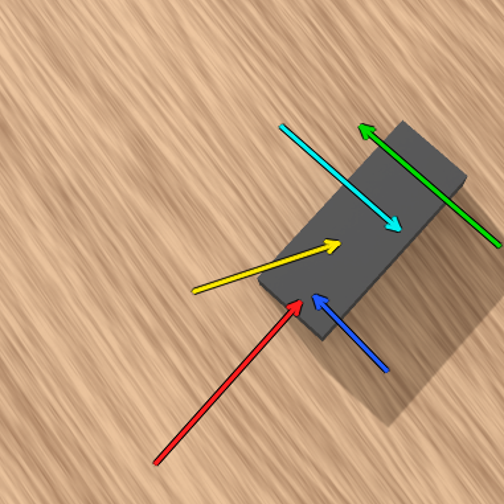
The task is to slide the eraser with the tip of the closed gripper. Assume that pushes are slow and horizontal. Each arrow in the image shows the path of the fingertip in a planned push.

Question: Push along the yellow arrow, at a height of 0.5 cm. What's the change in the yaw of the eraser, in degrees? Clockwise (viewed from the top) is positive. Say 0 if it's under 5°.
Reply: -23
